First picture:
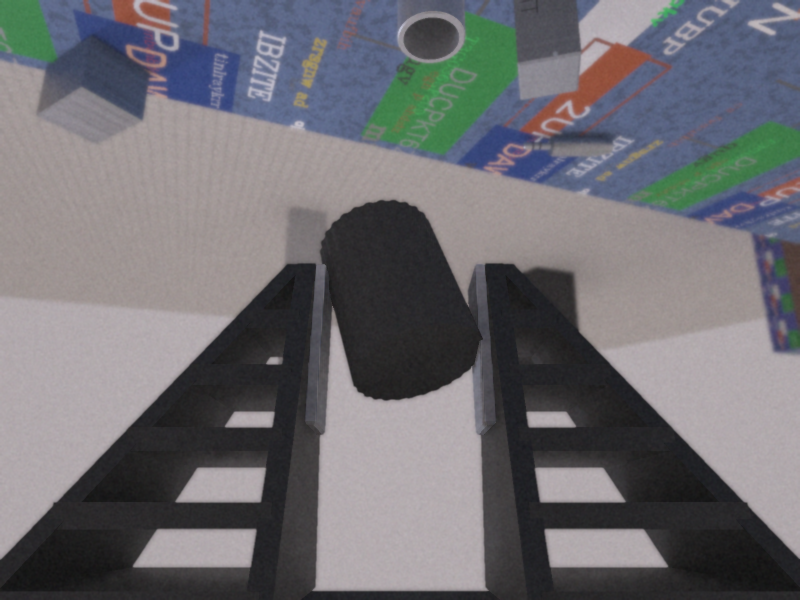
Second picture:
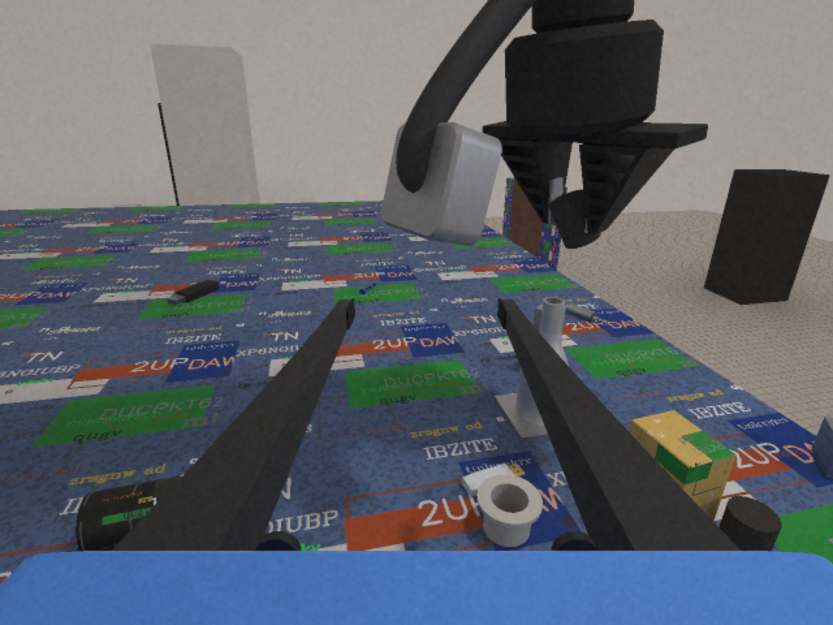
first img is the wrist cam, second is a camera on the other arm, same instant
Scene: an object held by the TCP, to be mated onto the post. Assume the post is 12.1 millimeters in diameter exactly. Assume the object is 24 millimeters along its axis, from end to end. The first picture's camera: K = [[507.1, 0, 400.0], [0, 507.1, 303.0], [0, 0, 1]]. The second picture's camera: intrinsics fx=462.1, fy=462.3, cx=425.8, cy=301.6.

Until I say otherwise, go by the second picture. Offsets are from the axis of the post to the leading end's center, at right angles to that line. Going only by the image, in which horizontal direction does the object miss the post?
Rightward
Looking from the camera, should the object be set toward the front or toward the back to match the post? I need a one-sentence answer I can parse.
It should be set toward the back.
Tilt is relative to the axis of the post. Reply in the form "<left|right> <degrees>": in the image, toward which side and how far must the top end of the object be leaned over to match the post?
right 26.2
